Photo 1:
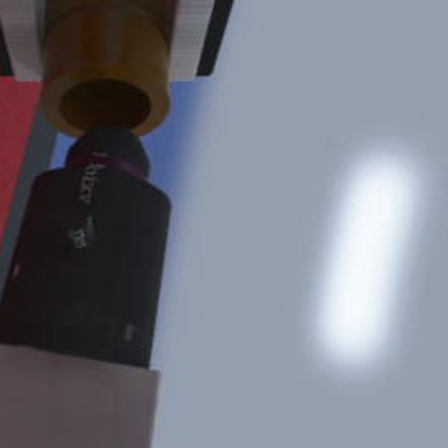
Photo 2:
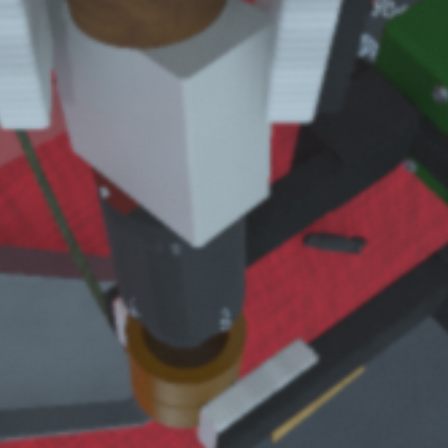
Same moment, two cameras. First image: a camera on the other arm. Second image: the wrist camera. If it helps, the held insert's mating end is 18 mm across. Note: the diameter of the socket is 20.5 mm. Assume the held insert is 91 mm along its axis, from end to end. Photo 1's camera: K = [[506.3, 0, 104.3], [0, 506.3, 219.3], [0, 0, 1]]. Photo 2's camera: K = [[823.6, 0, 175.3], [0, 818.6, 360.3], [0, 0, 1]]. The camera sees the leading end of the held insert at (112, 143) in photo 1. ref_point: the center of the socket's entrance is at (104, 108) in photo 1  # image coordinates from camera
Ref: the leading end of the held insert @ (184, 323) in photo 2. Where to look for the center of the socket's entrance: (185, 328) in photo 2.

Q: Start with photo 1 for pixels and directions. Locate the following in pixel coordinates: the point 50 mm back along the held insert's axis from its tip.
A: (63, 380)
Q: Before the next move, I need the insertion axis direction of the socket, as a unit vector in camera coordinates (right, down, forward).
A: [0.00, -0.92, 0.39]
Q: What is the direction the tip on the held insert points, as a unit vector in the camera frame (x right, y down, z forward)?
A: [0.18, -0.89, 0.42]
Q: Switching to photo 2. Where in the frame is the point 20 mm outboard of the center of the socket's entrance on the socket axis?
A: (187, 288)
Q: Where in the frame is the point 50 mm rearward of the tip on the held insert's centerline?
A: (166, 157)
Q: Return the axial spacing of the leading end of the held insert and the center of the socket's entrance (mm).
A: 8 mm
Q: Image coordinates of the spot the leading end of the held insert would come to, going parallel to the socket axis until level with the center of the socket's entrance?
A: (184, 337)
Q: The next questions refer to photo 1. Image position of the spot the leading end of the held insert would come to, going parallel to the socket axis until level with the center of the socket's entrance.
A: (112, 113)
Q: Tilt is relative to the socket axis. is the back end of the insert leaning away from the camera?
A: no
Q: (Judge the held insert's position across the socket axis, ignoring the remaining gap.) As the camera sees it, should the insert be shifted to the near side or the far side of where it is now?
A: the near side
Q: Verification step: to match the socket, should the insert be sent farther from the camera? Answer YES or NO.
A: NO
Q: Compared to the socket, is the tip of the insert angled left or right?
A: Right.
